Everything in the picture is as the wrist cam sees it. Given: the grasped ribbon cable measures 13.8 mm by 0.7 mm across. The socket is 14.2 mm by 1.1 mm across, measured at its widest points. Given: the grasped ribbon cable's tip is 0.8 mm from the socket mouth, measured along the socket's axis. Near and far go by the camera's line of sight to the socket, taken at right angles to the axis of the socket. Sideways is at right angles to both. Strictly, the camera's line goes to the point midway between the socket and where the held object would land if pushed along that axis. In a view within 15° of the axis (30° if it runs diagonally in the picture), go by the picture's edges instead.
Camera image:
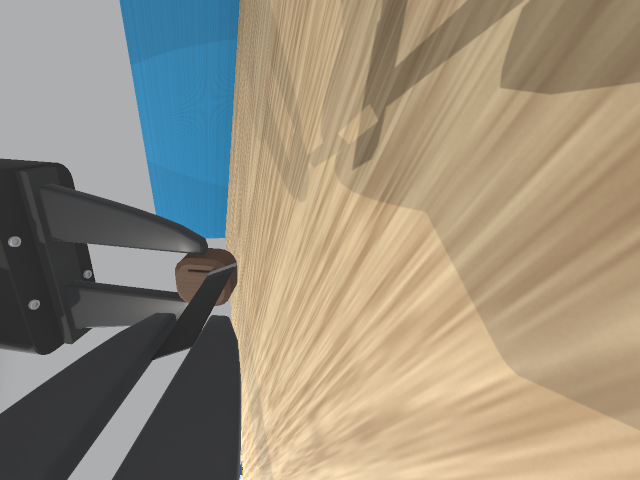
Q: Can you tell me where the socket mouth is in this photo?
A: [203, 271]

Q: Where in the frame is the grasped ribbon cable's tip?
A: [223, 268]

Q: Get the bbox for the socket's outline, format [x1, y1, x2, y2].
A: [188, 269, 218, 273]

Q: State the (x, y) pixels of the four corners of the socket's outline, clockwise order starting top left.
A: [188, 269], [218, 271], [218, 273], [188, 271]

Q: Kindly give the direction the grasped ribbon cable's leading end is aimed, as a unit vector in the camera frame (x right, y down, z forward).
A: [0.01, -0.37, 0.93]

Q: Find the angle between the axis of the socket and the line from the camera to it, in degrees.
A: 33°

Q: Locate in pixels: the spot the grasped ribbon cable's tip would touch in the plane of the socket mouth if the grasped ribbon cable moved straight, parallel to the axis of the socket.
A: [223, 267]

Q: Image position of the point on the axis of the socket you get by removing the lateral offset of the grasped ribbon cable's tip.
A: [202, 272]

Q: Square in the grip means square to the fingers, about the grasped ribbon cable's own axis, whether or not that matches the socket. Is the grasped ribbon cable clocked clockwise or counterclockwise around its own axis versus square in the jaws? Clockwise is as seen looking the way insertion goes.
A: Counterclockwise

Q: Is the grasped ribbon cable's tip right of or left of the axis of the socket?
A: Right

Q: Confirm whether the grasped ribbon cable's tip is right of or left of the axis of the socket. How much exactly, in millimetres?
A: Right, 6.3 mm

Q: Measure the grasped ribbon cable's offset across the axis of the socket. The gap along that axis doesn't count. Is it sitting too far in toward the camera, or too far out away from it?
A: Too far in toward the camera

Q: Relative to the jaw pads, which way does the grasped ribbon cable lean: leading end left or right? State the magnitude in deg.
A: Left, 2°

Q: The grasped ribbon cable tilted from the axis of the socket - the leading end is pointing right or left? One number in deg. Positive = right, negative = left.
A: -2

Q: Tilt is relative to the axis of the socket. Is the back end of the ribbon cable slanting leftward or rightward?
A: It slants rightward.

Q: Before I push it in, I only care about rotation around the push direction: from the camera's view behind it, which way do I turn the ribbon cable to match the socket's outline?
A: Clockwise
